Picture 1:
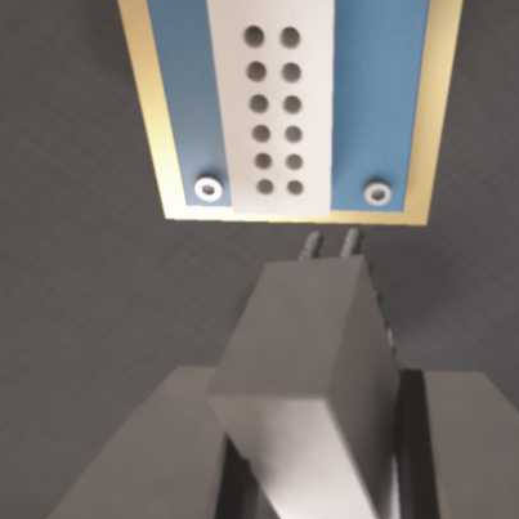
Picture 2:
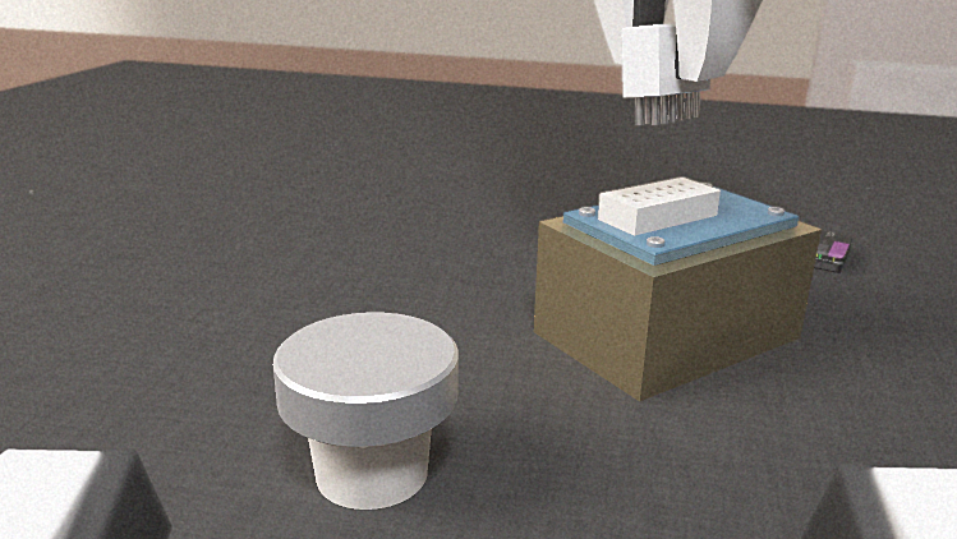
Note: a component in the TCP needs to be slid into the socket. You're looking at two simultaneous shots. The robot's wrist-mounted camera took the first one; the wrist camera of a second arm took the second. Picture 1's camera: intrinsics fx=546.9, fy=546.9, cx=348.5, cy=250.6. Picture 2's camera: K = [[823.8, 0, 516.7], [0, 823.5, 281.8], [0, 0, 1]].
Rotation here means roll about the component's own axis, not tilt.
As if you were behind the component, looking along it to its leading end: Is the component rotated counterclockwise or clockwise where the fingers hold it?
Counterclockwise
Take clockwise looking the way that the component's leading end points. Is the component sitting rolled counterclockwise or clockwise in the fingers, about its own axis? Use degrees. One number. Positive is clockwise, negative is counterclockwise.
-17
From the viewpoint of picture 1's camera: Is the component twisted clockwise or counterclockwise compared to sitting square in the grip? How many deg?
17 degrees counterclockwise
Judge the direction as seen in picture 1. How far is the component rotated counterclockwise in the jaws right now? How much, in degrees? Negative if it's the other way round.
17
